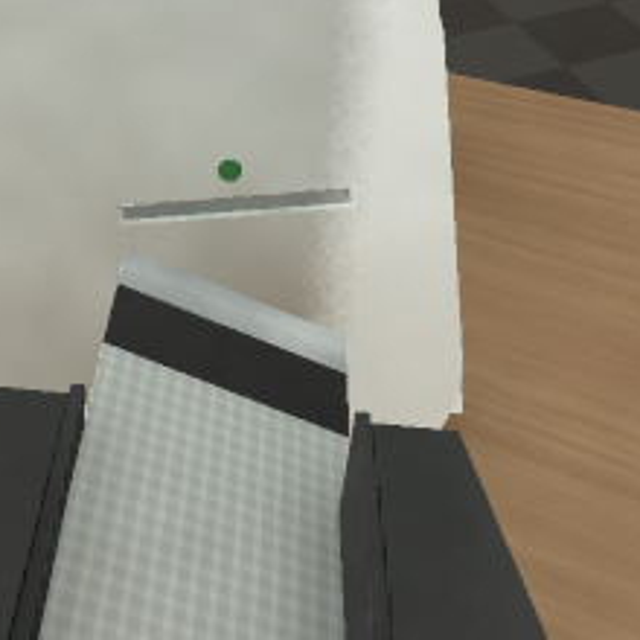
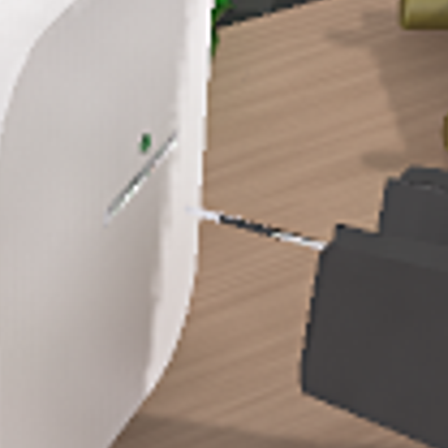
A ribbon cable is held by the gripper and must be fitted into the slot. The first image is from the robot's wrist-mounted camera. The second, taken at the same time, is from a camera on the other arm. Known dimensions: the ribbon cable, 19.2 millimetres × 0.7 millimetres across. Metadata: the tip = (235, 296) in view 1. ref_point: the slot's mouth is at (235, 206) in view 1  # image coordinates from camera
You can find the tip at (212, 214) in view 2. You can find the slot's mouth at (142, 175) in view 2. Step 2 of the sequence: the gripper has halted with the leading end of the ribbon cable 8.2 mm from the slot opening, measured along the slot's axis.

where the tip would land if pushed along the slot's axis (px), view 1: (239, 232)
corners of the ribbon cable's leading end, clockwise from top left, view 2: (185, 205), (238, 217), (236, 223), (183, 211)
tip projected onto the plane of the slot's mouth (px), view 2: (142, 197)
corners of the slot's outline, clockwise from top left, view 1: (120, 208), (350, 190), (351, 204), (122, 222)
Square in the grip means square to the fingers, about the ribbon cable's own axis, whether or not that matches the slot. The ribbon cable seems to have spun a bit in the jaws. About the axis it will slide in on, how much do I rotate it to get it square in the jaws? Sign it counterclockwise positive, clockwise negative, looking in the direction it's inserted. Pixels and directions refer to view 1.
19°
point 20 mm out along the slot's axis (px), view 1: (224, 380)
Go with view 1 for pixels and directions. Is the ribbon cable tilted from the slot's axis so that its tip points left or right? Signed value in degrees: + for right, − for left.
1
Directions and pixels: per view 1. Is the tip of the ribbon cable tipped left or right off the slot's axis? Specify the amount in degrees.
right, 1°
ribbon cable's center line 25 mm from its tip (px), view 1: (208, 589)
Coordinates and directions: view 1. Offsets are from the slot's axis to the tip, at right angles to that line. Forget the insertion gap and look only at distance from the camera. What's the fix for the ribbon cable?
Move it toward the camera.
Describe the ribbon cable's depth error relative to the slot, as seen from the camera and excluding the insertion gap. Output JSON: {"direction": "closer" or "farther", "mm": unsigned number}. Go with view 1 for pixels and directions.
{"direction": "farther", "mm": 2.6}
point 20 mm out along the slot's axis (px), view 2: (317, 218)
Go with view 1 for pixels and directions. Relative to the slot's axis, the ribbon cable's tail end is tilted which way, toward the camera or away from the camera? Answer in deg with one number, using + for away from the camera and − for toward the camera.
1
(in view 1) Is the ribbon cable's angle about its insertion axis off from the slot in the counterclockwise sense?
No.
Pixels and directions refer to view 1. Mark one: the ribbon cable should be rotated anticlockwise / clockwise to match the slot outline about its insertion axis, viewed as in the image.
anticlockwise
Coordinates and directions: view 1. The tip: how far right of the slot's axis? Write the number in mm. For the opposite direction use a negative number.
0.5
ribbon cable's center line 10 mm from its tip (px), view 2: (298, 239)
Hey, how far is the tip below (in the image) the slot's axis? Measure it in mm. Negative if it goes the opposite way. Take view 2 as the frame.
2.2
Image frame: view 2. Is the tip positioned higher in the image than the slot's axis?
no
